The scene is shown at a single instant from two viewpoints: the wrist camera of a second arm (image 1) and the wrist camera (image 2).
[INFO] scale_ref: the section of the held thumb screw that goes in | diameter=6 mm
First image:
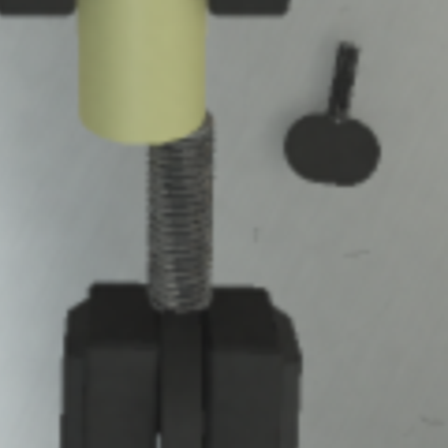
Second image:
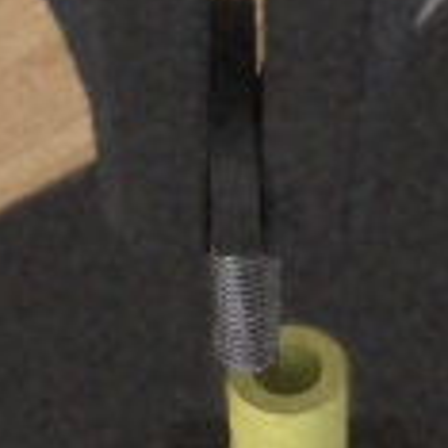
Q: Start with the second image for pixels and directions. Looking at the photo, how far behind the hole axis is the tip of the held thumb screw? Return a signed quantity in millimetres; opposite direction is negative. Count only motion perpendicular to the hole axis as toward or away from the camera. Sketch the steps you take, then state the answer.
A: The second image: leading end at (248, 349), hole at (287, 368)
The first image: leading end at (181, 118), hole at (141, 111)
Let g be the gap along the axis, d the offset away from the second image's camera, and s the offset to the right in the second image
s ≈ -3.5 mm
In the second image it looks 1.8 mm out along the axis: 0.67 g + 0.74 d + 0.01 s = 1.8
In the first image it looks 0.6 mm out along the axis: 0.87 g - 0.5 d - 0.01 s = 0.6
Solving: g = 1.4 mm, d = 1.2 mm
Final answer: 1.2

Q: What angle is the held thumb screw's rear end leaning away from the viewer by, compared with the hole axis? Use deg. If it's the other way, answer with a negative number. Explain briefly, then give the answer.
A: If it were straight, the held thumb screw would be seen about 43° from end-on
It's seen about 43° from end-on
Its rear end leans 43 - 43 = 0°
Final answer: 0

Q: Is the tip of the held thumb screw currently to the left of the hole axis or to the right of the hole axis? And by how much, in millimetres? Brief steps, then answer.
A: Leading end at (248, 349), hole at (287, 368)
Gap along the axis ≈ 1.4 mm
Pushed straight in, it lands at (248, 359)
Its miss has a component of 37.7 px to the left
Scale that way ≈ 10.91 px/mm
Offset = 37.7 / 10.91 = 3.5 mm
Final answer: 3.5 mm left
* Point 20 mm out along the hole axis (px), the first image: (141, 303)
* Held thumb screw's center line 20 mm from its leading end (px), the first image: (179, 307)
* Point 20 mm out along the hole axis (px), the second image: (282, 206)
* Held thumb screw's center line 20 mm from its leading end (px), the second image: (240, 185)
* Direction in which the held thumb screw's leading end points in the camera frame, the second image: [0.05, 0.78, 0.63]
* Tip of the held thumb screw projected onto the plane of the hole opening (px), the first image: (181, 104)
